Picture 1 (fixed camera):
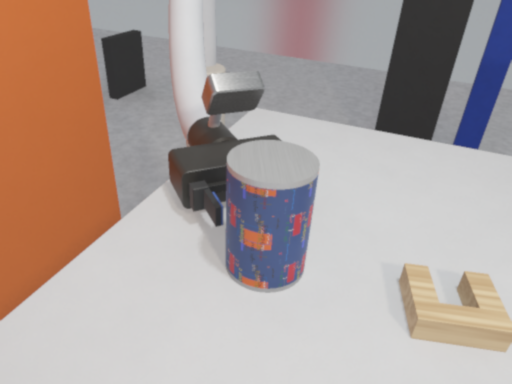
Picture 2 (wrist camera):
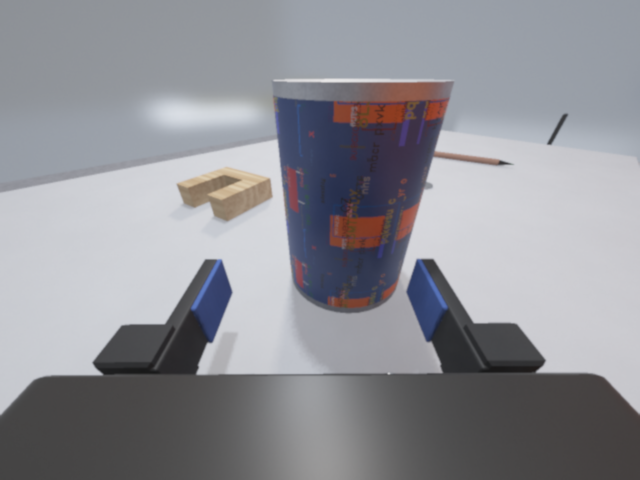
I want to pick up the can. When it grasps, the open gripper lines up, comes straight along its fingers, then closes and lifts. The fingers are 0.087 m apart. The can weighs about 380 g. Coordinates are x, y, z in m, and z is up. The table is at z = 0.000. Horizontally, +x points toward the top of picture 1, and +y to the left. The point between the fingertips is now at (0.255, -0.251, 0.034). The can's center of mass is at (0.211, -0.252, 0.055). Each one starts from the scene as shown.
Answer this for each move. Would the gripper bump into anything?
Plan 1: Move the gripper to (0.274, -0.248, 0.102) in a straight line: No.
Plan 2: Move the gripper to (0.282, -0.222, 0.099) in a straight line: No.
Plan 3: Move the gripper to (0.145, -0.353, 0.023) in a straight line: Yes.
